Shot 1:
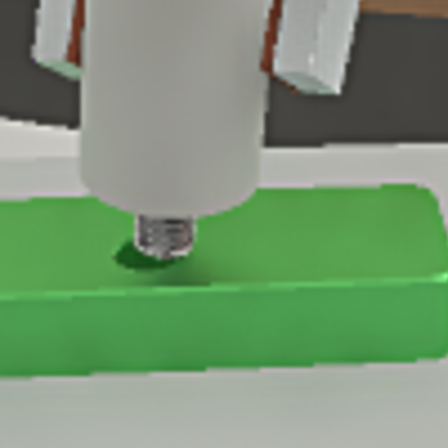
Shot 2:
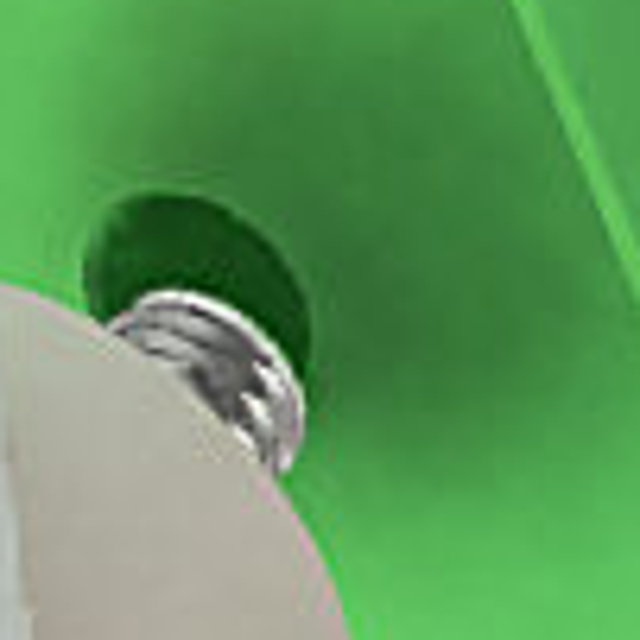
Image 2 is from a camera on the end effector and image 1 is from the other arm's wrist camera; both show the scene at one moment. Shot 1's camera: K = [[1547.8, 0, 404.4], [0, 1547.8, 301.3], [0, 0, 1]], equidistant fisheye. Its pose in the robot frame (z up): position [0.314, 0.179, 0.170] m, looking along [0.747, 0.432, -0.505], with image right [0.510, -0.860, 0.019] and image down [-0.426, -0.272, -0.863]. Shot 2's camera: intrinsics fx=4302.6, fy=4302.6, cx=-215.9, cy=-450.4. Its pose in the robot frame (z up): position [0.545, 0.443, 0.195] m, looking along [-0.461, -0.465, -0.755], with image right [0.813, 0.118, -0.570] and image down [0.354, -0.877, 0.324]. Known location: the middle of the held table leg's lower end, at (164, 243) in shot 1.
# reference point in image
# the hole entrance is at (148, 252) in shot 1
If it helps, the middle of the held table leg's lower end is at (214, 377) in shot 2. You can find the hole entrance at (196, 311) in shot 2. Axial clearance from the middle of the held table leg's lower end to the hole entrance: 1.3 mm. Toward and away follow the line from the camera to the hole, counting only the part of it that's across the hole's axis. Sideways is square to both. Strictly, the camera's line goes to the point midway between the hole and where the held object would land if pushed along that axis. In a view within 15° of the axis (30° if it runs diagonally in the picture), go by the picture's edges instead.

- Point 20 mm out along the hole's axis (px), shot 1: (140, 141)
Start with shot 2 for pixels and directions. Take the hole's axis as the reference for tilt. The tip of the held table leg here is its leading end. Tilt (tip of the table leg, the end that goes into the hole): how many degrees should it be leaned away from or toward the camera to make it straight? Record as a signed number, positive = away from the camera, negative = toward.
6°
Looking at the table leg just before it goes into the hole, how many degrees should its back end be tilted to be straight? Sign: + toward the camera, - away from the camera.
+6°
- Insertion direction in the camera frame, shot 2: [0.57, -0.32, 0.76]
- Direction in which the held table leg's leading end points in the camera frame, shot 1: [-0.14, 0.82, 0.55]
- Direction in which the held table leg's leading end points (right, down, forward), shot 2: [0.57, -0.44, 0.69]
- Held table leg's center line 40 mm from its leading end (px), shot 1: (179, 19)
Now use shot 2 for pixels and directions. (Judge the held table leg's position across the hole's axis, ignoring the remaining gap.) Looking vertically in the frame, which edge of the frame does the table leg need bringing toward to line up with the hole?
The top edge
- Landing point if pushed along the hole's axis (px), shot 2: (229, 363)
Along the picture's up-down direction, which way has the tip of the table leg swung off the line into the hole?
Upward
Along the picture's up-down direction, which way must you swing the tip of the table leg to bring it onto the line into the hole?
Downward
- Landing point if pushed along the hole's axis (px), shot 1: (164, 250)
